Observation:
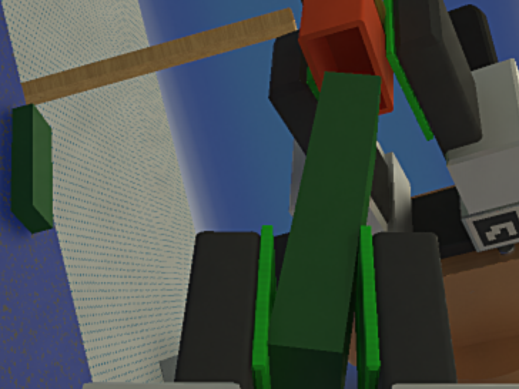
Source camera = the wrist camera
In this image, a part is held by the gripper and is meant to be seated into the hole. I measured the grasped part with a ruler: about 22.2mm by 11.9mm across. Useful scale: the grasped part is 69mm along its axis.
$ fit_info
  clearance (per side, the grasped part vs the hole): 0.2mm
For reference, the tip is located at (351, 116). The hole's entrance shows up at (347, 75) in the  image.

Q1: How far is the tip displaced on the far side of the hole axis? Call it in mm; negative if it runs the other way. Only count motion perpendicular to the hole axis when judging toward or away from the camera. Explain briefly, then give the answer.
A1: Tip at (351, 116), hole at (347, 75)
Gap along the axis ≈ 12.2 mm
Pushed straight in, it lands at (352, 82)
Its miss has a component of 7.0 px further from the camera
Scale that way ≈ 3.7 px/mm
Offset = 7.0 / 3.7 = 1.9 mm
Answer: 1.9
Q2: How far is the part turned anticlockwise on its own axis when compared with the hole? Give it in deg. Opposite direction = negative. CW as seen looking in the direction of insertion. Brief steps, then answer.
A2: Across its tip, its midline runs from (324, 113) to (378, 118)
Matched to the hole, that would run from (325, 120) to (377, 110)
So it's rolled about 20° clockwise
Answer: -20
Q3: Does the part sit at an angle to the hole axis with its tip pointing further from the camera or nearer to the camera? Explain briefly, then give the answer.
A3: If it were straight, the part would be seen about 38° from end-on
It's seen about 39° from end-on
Its rear end leans 39 - 38 = 1° further from the camera, so its tip points nearer to the camera
Answer: nearer
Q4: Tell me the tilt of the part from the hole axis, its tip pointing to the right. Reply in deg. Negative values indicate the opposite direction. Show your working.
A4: Tip at (351, 116)
50 mm back along its center line: (320, 294)
If it were straight, that would be at (342, 291)
The difference has a component of 21.9 px to the left
At about 5.64 px/mm, that's 21.9 / 5.64 = 3.9 mm
Its rear end leans asin(3.9 / 50) = 4° that way, so its tip points to the right
Answer: 4
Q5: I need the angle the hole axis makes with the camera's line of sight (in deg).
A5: 35°
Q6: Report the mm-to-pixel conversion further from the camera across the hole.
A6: 3.7
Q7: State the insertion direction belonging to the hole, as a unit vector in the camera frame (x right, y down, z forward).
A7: [0.06, -0.74, 0.67]
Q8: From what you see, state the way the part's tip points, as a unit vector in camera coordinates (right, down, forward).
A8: [0.14, -0.75, 0.64]
